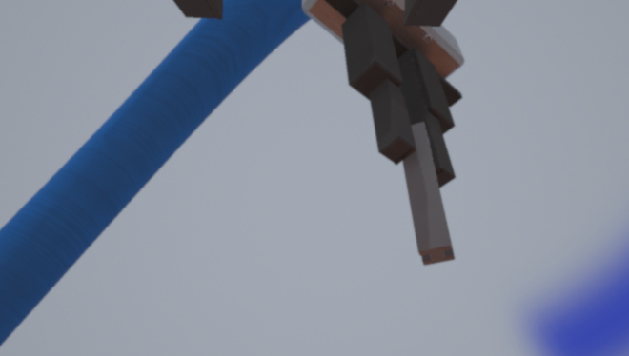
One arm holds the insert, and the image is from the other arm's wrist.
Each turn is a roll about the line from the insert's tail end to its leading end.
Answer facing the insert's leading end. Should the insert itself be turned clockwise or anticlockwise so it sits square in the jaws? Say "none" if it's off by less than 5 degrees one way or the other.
anticlockwise
